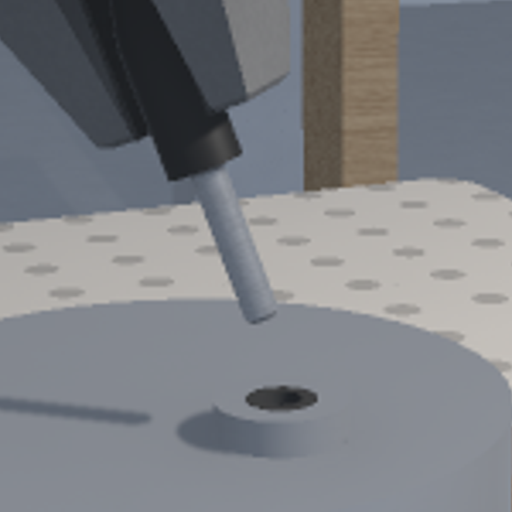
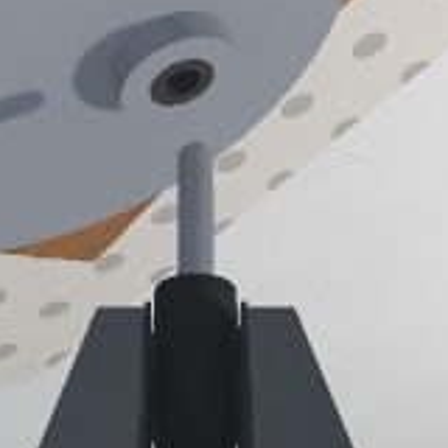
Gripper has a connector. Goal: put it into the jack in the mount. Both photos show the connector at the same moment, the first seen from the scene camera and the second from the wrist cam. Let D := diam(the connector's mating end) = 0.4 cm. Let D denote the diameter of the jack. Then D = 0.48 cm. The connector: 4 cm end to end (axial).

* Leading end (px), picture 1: (263, 319)
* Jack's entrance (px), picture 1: (281, 398)
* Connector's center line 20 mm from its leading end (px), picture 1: (199, 149)
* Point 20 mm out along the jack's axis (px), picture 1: (279, 225)
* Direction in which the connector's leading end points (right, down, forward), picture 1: [0.35, 0.91, 0.23]
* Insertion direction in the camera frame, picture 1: [0.01, 0.94, 0.35]
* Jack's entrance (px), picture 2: (182, 82)
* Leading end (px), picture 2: (195, 149)
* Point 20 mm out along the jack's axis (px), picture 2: (245, 216)
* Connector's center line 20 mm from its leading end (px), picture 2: (195, 309)
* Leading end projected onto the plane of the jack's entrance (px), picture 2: (168, 89)
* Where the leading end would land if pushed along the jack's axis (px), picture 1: (265, 398)
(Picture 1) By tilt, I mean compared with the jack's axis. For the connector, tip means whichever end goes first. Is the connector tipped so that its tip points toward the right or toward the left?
Its tip points toward the right.
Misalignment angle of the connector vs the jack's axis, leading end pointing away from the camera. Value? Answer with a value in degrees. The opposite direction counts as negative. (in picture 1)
-6.4
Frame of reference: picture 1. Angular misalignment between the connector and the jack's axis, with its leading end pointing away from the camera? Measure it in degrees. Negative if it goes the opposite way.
-6.4
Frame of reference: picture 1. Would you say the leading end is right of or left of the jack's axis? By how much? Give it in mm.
1.9 mm left
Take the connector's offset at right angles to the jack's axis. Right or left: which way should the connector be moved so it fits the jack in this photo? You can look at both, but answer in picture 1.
right
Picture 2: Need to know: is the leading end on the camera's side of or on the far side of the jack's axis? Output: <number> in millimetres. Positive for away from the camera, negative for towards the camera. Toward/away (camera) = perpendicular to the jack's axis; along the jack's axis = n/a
0.1
